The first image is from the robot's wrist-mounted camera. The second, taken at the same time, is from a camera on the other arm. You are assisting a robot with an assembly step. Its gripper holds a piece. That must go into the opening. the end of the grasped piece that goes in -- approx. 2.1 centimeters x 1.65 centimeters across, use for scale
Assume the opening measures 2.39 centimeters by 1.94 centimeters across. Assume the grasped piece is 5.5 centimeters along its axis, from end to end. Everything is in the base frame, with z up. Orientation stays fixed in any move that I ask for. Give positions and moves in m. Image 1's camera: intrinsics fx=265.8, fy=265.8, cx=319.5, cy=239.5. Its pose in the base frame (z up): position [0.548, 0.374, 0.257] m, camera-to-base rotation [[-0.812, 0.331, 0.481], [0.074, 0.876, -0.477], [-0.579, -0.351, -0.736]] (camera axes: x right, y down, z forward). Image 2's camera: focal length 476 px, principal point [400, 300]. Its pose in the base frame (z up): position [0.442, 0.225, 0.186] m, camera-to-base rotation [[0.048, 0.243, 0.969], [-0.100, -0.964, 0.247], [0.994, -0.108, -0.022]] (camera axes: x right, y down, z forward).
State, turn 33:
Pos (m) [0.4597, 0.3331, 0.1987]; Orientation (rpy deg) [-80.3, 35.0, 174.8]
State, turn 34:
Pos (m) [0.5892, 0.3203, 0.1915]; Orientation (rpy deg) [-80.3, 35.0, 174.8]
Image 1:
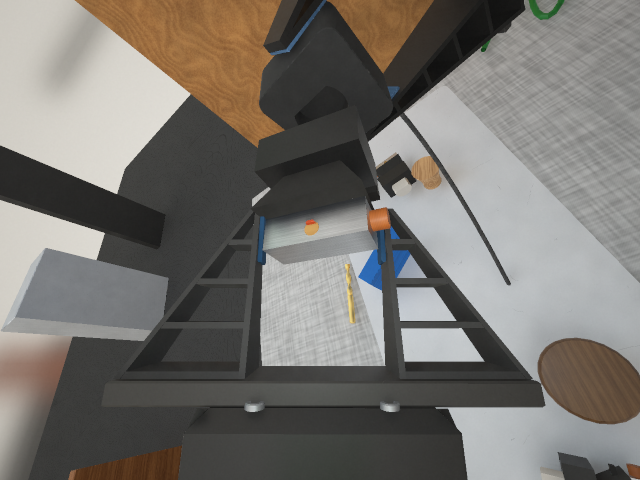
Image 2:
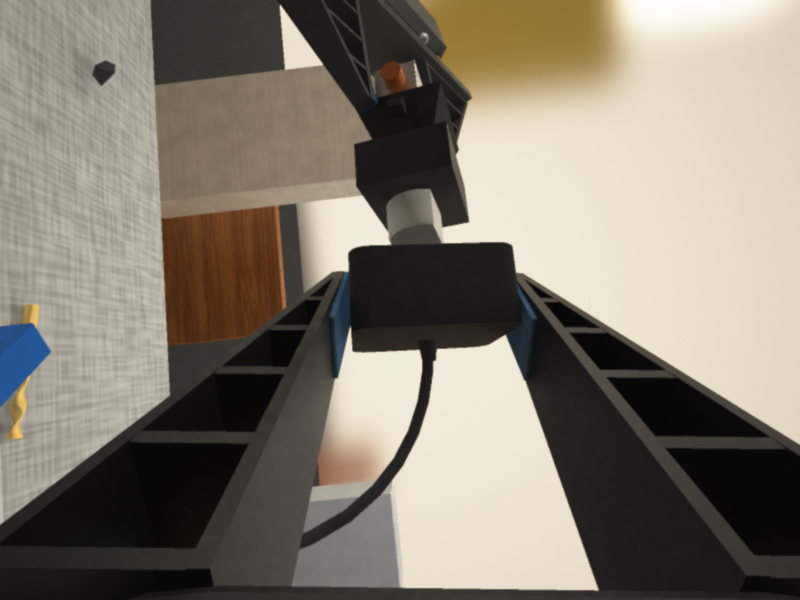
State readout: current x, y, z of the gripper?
[0.5892, 0.3203, 0.1915]

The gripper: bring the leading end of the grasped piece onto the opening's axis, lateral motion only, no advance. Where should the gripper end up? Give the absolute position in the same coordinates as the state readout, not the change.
[0.5881, 0.3203, 0.1910]
